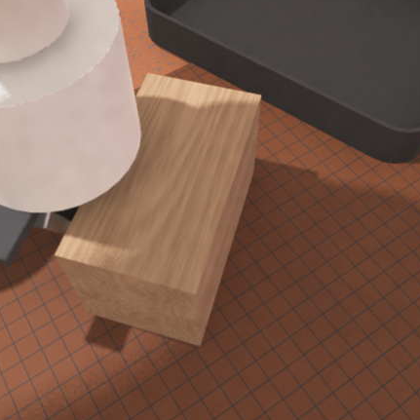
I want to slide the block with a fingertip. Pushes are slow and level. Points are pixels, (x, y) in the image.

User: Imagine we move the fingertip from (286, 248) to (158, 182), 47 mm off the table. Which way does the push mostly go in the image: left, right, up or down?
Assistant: left

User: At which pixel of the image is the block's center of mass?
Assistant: (173, 205)

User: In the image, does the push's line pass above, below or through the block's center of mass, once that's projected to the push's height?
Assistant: Through it

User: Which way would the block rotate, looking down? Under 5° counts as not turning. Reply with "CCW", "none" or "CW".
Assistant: none
